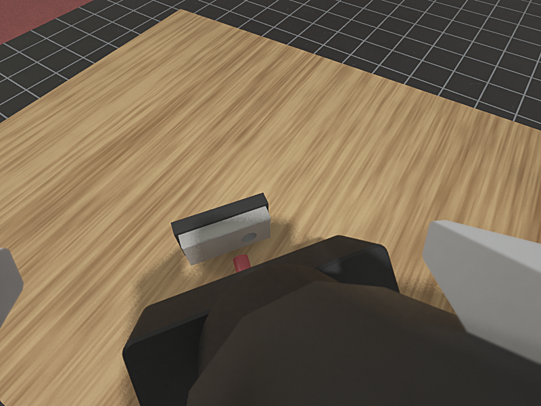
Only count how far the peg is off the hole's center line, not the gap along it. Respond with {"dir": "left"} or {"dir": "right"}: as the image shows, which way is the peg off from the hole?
{"dir": "left"}
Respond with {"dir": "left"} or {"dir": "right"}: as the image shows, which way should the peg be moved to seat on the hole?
{"dir": "right"}
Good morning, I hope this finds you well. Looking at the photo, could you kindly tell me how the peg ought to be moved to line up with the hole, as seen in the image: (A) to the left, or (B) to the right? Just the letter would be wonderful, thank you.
B
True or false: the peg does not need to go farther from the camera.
True
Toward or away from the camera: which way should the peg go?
Toward the camera
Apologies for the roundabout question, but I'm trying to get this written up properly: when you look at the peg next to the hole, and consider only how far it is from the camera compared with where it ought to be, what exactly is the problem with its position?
It's too far from the camera
